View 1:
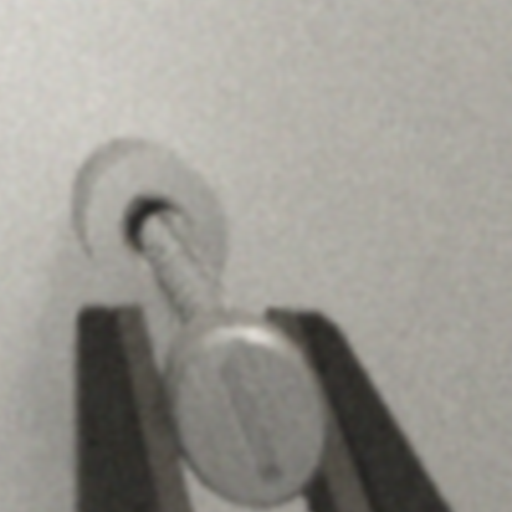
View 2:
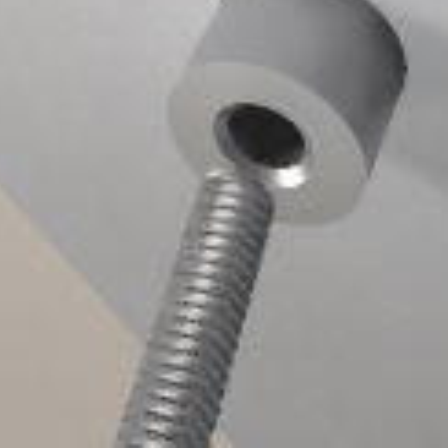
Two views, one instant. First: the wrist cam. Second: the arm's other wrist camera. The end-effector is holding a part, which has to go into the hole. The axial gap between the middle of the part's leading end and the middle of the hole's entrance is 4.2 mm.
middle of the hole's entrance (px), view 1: [156, 231]
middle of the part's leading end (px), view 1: [167, 241]
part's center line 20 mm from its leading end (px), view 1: [212, 340]
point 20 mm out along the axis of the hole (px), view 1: [219, 296]
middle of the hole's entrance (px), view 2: [263, 144]
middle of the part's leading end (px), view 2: [238, 193]
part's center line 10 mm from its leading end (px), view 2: [192, 343]
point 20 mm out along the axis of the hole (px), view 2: [137, 419]
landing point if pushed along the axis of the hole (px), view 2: [261, 144]
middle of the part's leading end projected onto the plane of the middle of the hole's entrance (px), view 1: [156, 229]
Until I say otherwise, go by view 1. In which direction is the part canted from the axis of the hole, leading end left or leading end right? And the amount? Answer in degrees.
right, 4.2 degrees
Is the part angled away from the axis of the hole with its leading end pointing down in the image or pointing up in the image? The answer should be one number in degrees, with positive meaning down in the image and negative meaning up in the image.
-3.9
